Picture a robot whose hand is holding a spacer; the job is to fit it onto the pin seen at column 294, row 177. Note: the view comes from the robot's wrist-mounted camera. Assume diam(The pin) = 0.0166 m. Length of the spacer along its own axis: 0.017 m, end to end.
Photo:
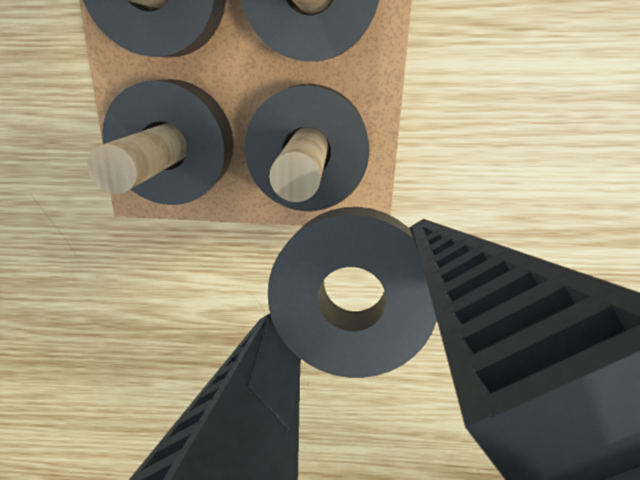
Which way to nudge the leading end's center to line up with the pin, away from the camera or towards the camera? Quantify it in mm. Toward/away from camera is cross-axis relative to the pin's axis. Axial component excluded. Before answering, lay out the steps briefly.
Leading end at [354, 282], pin at [294, 177]
Gap along the axis ≈ 5.7 mm
Pushed straight on, it lands at [354, 274]
Its miss has a component of 88.8 px away from the camera
Scale that way ≈ 2.75 px/mm
Offset = 88.8 / 2.75 = 32.3 mm
Final answer: towards, 32.3 mm

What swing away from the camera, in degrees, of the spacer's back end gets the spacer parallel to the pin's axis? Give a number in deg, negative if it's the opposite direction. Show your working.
If it were straight, the spacer would be seen about 28° from end-on
It's seen about 19° from end-on
Its back end leans 28 - 19 = 9° towards the camera, so its leading end points away from the camera
Final answer: 9
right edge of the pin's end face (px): [320, 180]
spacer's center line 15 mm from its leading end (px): [351, 297]
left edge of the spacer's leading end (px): [279, 270]
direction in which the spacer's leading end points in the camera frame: [0.14, -0.22, 0.97]
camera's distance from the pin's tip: 14.2 cm
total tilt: 10°
